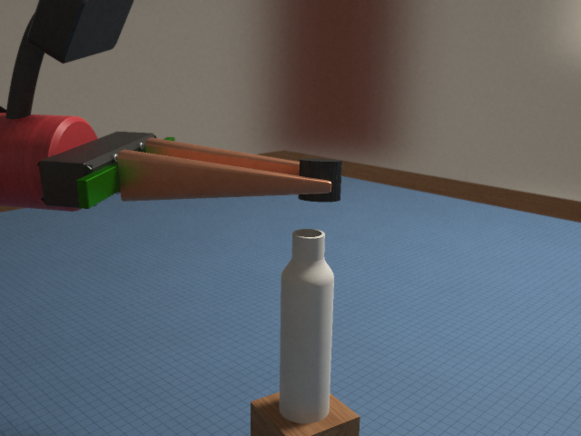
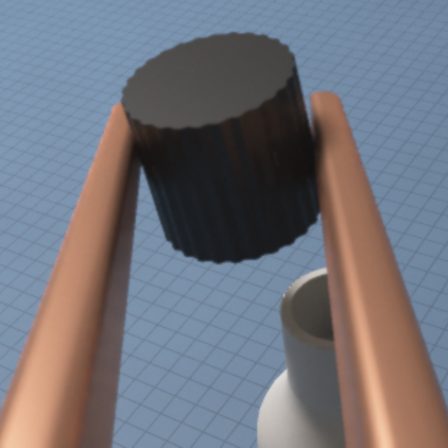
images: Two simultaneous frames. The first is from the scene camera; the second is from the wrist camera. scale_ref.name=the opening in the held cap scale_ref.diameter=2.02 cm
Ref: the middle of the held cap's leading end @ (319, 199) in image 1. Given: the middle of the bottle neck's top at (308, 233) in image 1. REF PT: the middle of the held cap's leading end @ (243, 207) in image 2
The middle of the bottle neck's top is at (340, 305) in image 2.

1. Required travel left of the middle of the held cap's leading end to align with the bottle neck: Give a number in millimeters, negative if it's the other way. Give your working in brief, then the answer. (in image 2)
Lower end at (243, 207), bottle neck at (340, 305)
Gap along the axis ≈ 17.1 mm
Pushed straight on, it lands at (255, 296)
Its miss has a component of 84.3 px left
Scale that way ≈ 6.59 px/mm
Offset = 84.3 / 6.59 = 12.8 mm
=> -12.8
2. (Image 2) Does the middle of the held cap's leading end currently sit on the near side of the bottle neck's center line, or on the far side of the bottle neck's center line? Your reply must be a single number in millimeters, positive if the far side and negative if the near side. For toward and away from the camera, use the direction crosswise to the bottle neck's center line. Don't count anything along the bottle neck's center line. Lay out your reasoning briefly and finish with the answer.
Image 2: lower end at (243, 207), bottle neck at (340, 305)
Image 1: lower end at (319, 199), bottle neck at (308, 233)
Let g be the gap along the axis, d the offset away from image 2's camera, and s the offset to the right in image 2
s ≈ -12.8 mm
In image 2 it looks 14.6 mm out along the axis: 0.74 g + 0.67 d + 0.04 s = 14.6
In image 1 it looks 5.7 mm across the axis (right is positive): 0.99 d - 0.16 s = 5.7
Solving: g = 17.1 mm, d = 3.7 mm
=> 3.7
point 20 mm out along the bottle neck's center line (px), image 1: (309, 198)
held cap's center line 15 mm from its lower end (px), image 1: (320, 173)
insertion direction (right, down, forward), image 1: [-0.01, 0.96, 0.27]
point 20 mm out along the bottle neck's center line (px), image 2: (331, 198)
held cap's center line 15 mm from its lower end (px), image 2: (219, 123)
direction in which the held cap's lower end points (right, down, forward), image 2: [0.24, 0.84, 0.49]
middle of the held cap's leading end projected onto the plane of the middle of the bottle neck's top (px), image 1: (318, 227)
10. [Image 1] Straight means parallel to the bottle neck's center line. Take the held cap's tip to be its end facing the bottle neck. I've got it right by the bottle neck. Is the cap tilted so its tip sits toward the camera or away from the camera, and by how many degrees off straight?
Tip toward the camera, 6°
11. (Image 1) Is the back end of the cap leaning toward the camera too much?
No
